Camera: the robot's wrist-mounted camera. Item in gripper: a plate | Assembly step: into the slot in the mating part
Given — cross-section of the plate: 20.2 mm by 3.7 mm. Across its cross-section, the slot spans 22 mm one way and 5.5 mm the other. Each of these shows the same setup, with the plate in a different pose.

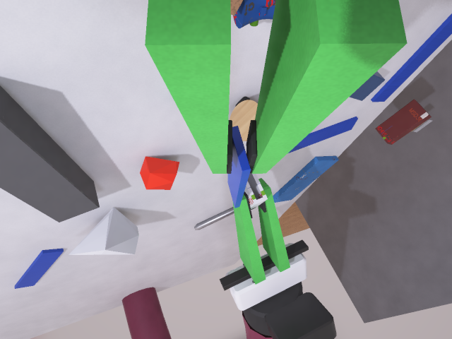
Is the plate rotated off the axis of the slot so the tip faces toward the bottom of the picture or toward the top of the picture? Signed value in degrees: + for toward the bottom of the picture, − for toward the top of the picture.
0.9
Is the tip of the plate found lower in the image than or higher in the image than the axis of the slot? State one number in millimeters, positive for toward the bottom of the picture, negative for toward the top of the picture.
7.4
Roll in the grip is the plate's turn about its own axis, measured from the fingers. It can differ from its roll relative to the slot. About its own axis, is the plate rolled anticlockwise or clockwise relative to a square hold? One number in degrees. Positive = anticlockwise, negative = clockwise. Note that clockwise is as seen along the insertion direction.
14.4
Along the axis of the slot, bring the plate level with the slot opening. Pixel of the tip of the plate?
(233, 194)

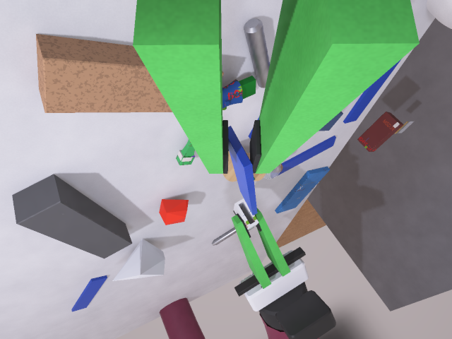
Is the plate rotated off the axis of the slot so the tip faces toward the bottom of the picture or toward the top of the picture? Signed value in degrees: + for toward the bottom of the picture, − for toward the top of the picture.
4.2
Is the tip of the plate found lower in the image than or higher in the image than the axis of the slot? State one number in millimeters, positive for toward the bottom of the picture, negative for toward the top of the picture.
2.1
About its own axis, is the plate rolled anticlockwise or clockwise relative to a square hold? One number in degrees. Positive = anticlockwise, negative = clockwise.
25.0
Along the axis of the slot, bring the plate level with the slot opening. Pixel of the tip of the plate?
(242, 215)

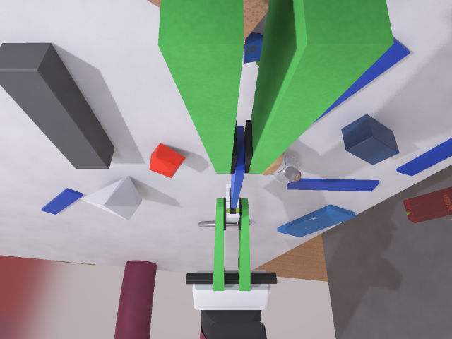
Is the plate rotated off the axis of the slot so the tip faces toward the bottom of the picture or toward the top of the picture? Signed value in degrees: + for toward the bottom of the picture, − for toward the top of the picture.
0.0
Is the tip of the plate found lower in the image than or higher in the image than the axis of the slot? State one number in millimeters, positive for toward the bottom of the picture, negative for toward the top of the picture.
0.0
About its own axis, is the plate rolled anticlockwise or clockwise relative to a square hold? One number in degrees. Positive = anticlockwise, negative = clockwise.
0.0
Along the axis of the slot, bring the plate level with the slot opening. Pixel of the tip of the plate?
(232, 200)

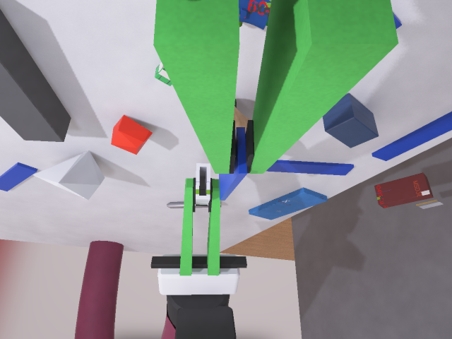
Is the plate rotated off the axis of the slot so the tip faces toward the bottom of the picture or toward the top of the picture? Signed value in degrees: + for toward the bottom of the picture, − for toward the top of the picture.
0.0
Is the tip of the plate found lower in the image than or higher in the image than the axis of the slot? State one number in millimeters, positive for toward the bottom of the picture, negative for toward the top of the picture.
4.8
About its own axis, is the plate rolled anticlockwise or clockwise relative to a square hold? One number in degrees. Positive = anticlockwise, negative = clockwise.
1.9
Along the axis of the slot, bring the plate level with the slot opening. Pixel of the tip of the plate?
(221, 187)

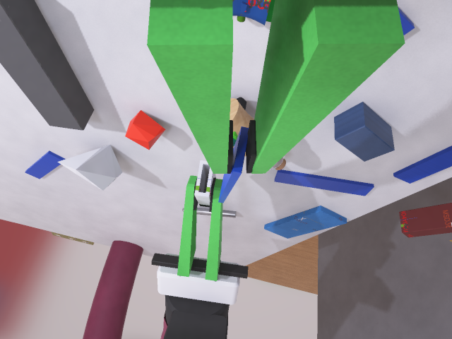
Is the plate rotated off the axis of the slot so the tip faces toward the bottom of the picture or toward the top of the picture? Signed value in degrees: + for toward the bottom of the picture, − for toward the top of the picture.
-2.5
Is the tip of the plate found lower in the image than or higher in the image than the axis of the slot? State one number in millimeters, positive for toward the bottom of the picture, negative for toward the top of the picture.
8.9
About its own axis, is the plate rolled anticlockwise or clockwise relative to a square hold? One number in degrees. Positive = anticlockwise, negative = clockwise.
-11.1
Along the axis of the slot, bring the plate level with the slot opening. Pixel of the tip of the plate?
(223, 189)

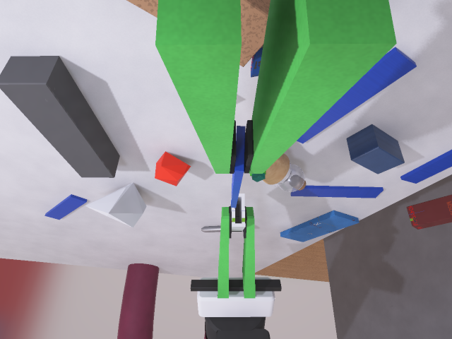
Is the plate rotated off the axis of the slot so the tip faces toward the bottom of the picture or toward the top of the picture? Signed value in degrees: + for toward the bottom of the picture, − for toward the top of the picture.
-0.1
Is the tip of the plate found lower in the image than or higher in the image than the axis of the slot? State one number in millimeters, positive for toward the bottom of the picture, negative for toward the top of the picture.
-7.4
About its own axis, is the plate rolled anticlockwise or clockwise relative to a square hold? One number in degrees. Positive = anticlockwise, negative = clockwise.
-3.0
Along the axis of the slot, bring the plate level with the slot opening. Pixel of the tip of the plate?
(232, 201)

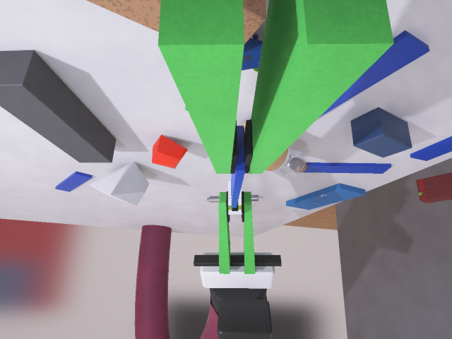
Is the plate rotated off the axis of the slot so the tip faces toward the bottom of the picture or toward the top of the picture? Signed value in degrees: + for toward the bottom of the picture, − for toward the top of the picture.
9.6
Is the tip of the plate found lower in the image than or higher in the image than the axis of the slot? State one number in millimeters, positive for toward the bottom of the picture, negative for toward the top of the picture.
-1.8
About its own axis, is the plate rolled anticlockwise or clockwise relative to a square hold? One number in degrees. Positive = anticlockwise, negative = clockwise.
0.0
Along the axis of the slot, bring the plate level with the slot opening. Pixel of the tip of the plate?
(234, 195)

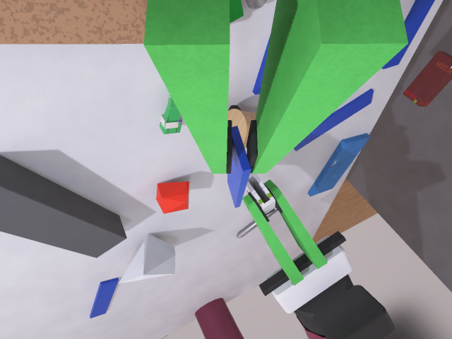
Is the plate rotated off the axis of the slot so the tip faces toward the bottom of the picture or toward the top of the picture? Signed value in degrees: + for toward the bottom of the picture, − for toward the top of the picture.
0.6
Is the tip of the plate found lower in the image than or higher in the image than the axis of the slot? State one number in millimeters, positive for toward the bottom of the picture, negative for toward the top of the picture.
4.1
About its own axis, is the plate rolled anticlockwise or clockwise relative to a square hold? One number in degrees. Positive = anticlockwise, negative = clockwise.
15.5
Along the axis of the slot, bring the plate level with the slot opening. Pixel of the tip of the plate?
(234, 195)
